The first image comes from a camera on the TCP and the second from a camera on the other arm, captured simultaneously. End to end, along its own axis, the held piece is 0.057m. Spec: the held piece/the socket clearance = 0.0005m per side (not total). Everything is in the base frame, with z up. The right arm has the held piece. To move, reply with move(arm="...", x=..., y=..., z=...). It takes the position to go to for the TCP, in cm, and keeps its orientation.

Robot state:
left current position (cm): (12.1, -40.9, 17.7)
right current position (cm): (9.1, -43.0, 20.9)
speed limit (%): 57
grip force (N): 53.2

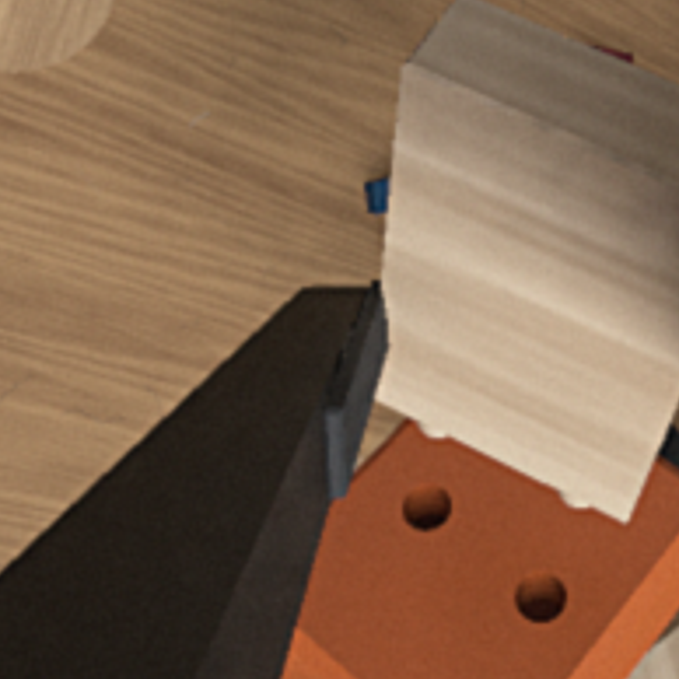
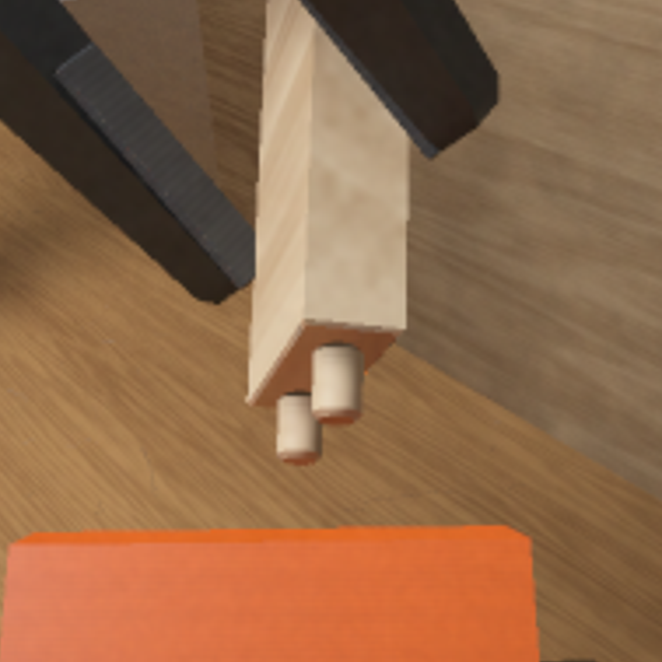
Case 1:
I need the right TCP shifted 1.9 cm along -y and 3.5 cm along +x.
move(arm="right", x=12.6, y=-44.9, z=20.9)

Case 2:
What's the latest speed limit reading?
57%
